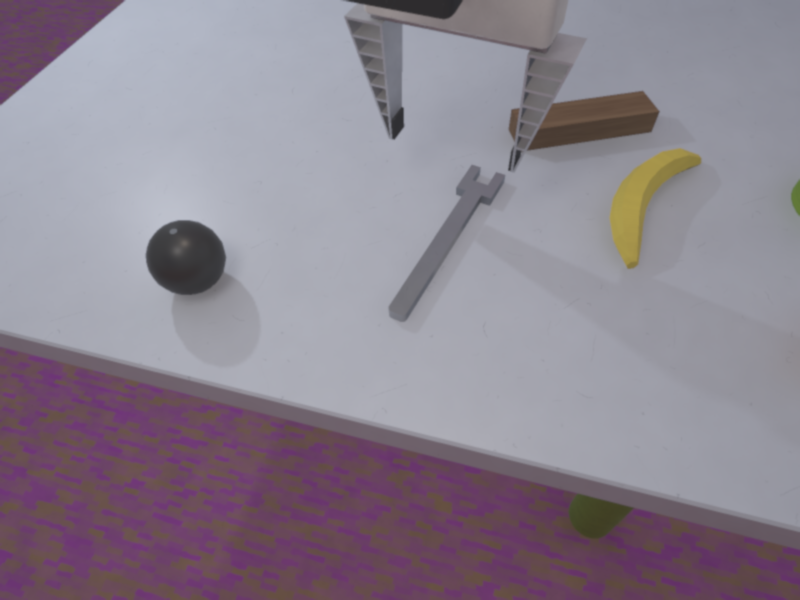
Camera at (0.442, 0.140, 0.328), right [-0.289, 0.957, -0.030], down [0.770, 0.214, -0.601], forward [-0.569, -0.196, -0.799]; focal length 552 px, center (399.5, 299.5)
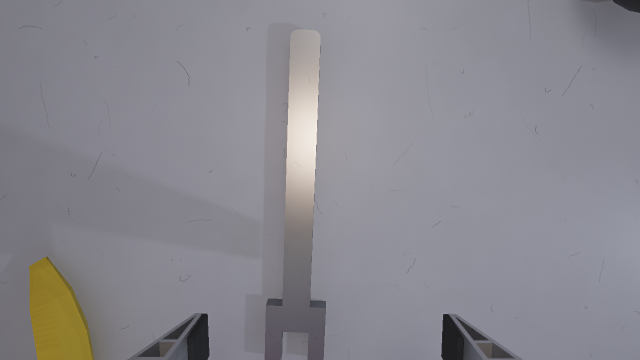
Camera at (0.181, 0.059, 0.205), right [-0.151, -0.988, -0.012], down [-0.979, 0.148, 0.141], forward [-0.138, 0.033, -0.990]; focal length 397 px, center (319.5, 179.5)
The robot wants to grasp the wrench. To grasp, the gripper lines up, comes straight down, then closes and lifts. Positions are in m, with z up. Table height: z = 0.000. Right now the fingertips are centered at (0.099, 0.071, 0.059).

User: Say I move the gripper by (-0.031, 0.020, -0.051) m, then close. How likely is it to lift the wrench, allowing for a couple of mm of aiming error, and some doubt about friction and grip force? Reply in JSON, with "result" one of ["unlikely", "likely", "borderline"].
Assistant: {"result": "borderline"}
